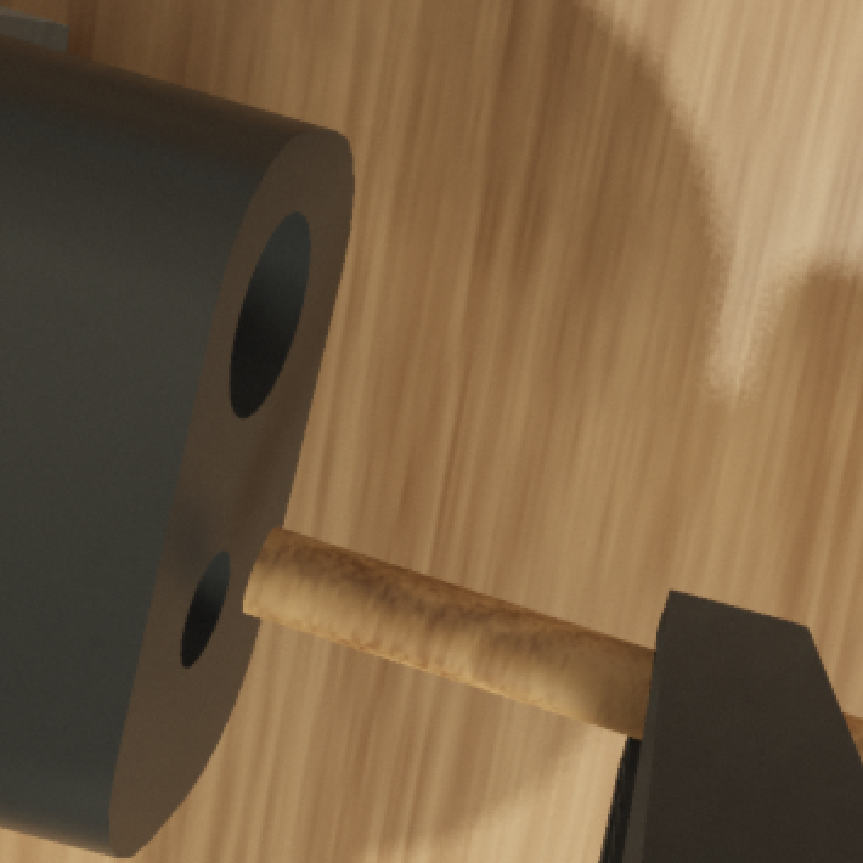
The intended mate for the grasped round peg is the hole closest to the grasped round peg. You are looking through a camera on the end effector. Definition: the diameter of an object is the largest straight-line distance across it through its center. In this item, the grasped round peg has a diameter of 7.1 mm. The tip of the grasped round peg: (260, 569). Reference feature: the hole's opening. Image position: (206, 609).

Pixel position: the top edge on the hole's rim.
(225, 550)
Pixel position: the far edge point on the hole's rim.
(220, 611)
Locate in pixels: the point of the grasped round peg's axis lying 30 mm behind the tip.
(624, 687)
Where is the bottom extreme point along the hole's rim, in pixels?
(186, 668)
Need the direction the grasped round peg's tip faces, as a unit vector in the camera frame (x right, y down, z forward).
[-0.94, -0.33, -0.11]
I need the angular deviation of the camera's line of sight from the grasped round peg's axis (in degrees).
81 degrees
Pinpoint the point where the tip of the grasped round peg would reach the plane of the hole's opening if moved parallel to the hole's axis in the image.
(224, 559)
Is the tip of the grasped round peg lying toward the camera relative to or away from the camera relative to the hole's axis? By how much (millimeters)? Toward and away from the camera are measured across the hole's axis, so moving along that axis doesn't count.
away, 1 mm
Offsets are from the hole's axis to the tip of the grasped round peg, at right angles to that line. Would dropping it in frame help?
Yes
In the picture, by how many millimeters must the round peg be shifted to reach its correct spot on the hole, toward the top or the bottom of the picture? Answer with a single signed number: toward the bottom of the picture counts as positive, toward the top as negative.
+4 mm
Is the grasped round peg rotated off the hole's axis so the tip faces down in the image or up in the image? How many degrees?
up, 3 degrees
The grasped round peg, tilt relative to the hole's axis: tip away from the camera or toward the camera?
toward
